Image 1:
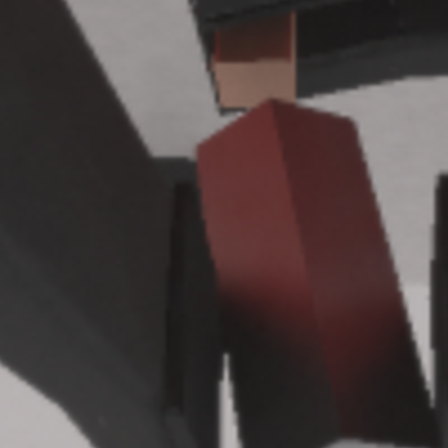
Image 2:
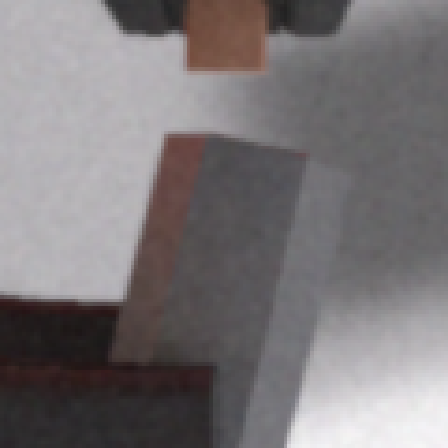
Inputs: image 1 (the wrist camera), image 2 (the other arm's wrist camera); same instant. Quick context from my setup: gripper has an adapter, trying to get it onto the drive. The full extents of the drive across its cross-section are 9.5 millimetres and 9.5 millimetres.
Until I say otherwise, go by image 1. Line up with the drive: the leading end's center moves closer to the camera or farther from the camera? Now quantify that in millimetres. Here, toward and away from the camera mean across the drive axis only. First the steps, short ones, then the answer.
Image 1: leading end at (278, 163), drive at (254, 84)
Image 2: leading end at (257, 153), drive at (227, 72)
Let g be the gap along the axis, d the offset away from image 1's camera, and s the offset to the right in image 1
s ≈ 3.2 mm
In image 1 it looks 9.7 mm out along the axis: 0.8 g + 0.6 d - 0.01 s = 9.7
In image 2 it looks 3.6 mm across the axis (right is positive): 1.0 d + 0.06 s = 3.6
Solving: g = 9.6 mm, d = 3.4 mm
=> closer, 3.4 mm
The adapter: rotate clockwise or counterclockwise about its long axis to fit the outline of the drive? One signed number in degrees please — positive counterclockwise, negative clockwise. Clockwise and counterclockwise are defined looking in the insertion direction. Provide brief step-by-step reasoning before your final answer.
Across its leading end, its midline runs from (199, 146) to (354, 181)
Matched to the drive, that would run from (194, 178) to (363, 150)
So it's rolled about 30° clockwise
=> 30
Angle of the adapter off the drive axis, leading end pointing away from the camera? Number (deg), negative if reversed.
14
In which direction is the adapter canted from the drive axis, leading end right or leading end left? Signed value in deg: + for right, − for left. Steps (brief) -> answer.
Leading end at (278, 163)
30 mm back along its center line: (318, 351)
If it were straight, that would be at (276, 387)
The difference has a component of 40.1 px right
At about 9.06 px/mm, that's 40.1 / 9.06 = 4.4 mm
Its tail end leans asin(4.4 / 30) = 8° that way, so its leading end points left
=> -8
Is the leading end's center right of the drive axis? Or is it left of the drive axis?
right
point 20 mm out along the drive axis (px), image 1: (251, 221)
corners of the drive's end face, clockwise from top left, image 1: (212, 63), (290, 60), (295, 105), (221, 108)
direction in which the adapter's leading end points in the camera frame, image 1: [-0.18, -0.82, 0.54]
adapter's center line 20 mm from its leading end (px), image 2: (218, 318)
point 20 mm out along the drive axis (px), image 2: (227, 237)
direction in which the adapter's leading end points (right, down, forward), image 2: [0.23, -0.94, 0.25]
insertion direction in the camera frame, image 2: [0.00, -1.00, 0.09]
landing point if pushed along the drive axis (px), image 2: (258, 71)
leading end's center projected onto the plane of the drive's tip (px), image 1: (280, 101)
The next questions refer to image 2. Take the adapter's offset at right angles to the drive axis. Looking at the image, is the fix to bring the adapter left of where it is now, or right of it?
The fix is to bring it left.
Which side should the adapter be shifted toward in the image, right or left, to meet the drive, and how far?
Left, 3.6 mm
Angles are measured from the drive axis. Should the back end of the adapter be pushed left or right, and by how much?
Right, 13°
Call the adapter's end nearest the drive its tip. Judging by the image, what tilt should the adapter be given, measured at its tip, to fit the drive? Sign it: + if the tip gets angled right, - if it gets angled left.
-13°
